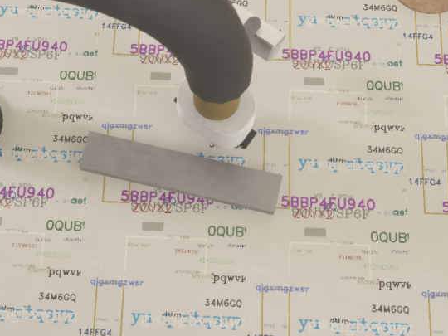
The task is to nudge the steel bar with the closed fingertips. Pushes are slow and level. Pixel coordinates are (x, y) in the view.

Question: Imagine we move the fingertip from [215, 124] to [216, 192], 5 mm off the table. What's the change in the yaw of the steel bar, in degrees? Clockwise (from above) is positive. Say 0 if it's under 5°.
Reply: 21

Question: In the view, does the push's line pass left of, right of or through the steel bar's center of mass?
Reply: Right of it

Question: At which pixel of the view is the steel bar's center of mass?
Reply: [180, 172]

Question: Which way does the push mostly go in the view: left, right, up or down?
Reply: down
